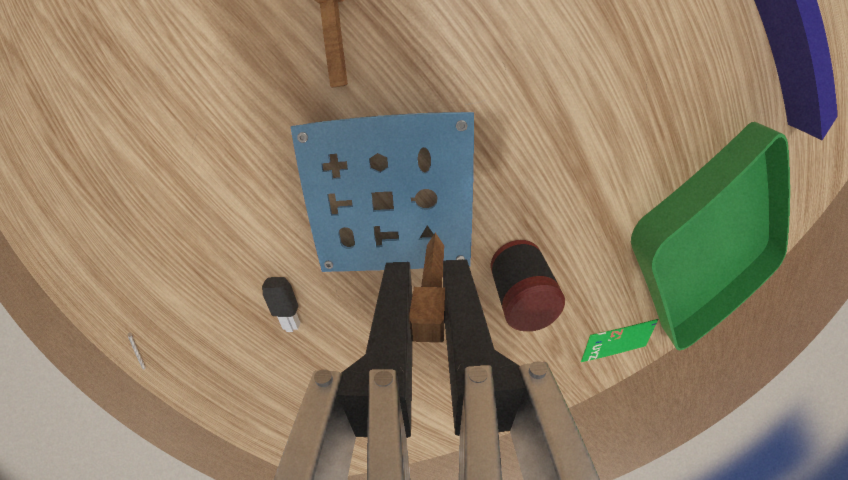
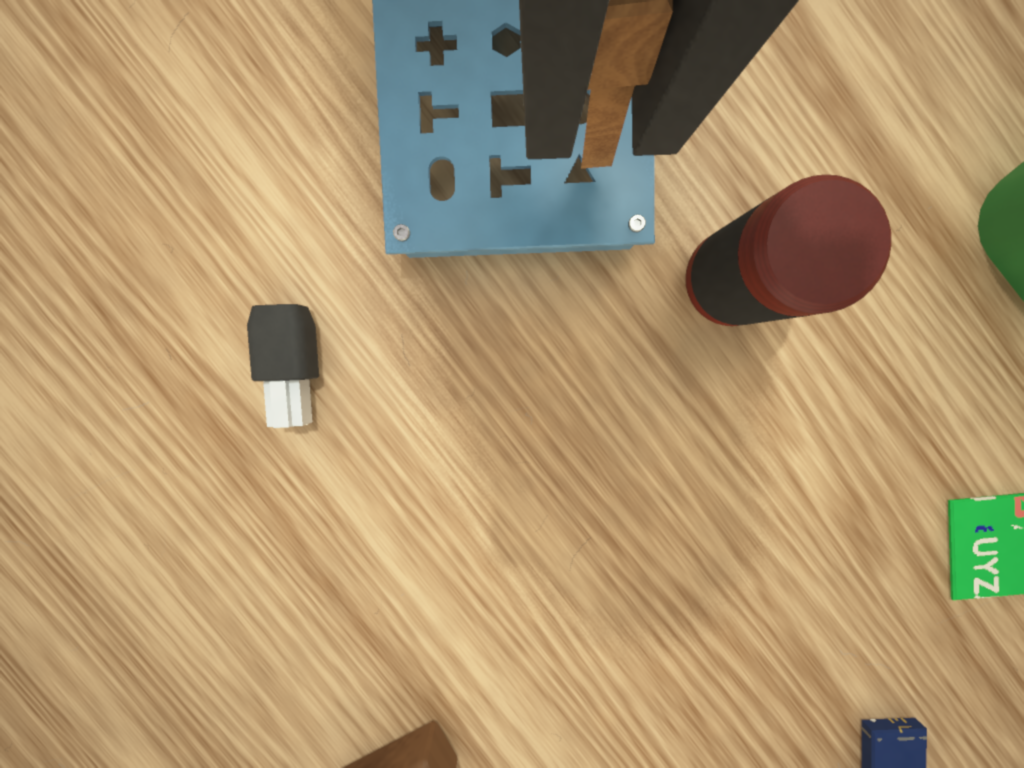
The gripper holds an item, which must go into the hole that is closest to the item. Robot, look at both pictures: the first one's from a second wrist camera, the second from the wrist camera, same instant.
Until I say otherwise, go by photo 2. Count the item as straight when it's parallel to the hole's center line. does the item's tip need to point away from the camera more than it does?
no
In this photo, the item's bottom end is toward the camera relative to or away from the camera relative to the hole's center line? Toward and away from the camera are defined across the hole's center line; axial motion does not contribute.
away
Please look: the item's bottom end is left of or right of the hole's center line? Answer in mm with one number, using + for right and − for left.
3.1
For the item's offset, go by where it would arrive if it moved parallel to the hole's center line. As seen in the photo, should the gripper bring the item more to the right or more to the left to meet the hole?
It should bring it more to the left.
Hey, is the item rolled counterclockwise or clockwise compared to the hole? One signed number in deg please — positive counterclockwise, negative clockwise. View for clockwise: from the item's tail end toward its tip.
0
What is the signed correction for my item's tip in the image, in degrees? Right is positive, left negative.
-5°
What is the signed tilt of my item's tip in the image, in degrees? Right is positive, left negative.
5°
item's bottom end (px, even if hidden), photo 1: [435, 240]
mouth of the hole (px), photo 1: [427, 234]
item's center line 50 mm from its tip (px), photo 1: [428, 316]
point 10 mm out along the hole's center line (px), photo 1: [428, 245]
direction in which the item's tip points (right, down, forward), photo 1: [0.08, -0.52, 0.85]
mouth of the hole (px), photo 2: [579, 173]
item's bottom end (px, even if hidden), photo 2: [596, 159]
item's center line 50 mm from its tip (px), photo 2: [624, 13]
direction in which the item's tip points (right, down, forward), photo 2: [0.11, -0.08, 0.99]
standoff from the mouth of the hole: 6.8 mm
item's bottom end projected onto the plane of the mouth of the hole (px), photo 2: [591, 170]
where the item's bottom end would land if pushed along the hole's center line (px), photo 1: [434, 233]
